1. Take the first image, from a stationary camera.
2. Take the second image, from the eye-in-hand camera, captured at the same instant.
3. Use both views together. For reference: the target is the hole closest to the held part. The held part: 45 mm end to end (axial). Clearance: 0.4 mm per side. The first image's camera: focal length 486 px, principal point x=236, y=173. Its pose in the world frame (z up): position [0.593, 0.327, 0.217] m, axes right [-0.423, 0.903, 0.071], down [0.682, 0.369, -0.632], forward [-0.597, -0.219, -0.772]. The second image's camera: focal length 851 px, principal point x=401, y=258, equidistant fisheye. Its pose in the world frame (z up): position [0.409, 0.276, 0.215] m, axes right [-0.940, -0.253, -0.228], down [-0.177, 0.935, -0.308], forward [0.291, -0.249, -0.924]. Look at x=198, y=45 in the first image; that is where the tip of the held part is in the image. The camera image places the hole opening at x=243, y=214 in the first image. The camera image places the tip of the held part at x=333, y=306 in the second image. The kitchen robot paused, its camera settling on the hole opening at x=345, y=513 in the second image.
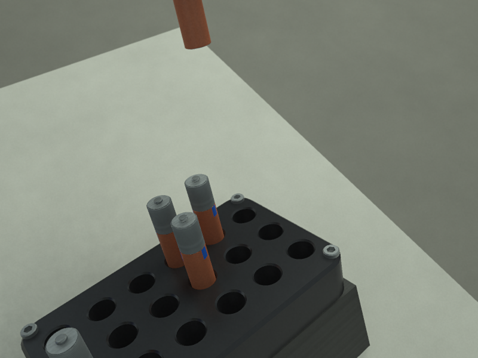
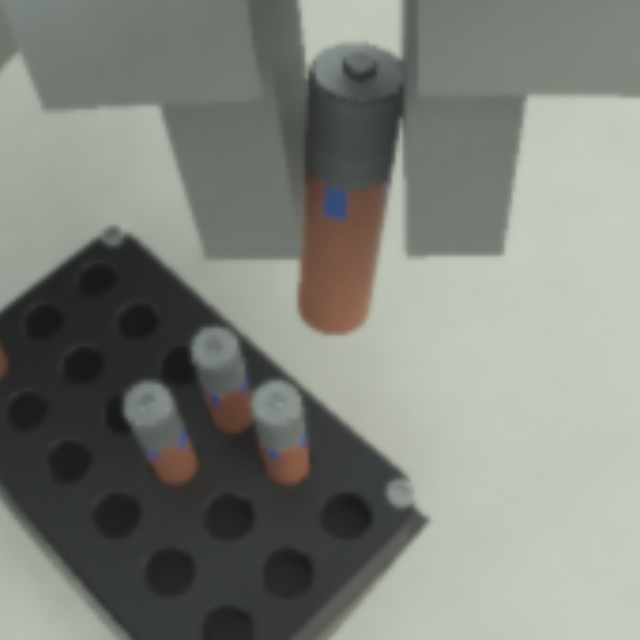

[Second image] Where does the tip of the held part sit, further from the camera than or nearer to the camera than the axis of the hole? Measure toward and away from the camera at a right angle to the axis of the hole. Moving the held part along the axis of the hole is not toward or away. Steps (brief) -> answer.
The second image: tip at x=333, y=306, hole at x=345, y=513
The first image: tip at x=198, y=45, hole at x=243, y=214
Let g be the gap along the axis, d the offset away from the second image's camera, and s the offset to the right in the second image
s ≈ -0.6 mm
In the second image it looks 29.7 mm out along the axis: 0.33 g + 0.94 d = 29.7
In the first image it looks 67.8 mm out along the axis: 0.8 g + 0.13 d + 0.58 s = 67.8
Solving: g = 84.9 mm, d = 1.8 mm
=> further
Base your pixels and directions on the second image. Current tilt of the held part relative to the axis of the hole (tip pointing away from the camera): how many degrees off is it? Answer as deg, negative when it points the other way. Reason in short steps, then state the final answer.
If it were straight, the held part would be seen about 33° from end-on
It's seen about 34° from end-on
Its rear end leans 34 - 33 = 1° further from the camera, so its tip points nearer to the camera
=> -1
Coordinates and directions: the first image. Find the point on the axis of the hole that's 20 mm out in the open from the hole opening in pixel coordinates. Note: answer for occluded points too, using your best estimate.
x=235, y=180
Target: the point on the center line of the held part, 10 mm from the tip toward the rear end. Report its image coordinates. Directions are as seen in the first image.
x=192, y=19
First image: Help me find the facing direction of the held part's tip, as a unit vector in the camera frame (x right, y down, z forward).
[0.20, 0.87, 0.45]
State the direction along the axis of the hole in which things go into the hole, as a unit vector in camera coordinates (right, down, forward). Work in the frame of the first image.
[0.19, 0.83, 0.52]
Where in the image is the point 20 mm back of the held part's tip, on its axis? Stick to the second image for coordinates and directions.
x=343, y=217
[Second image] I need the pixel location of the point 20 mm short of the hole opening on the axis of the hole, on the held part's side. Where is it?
x=344, y=482
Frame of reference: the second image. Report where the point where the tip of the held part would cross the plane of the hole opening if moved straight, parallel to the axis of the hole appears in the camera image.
x=342, y=506
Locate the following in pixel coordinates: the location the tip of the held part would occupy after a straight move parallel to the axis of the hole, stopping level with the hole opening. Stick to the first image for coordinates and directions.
x=239, y=216
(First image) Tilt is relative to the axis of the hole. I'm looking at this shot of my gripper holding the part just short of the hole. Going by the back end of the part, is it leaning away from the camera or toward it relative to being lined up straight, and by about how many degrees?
Away from the camera, 5°
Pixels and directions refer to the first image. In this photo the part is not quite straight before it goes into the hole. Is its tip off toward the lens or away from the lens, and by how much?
Toward the lens, 5°
